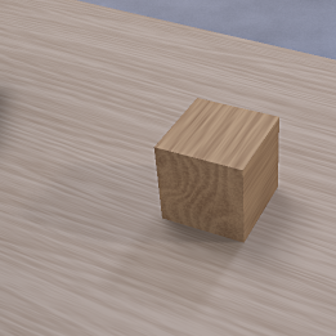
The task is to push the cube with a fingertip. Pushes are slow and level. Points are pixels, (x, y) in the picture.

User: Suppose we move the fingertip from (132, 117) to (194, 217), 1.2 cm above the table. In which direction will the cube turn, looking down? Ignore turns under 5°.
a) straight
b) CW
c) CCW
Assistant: c
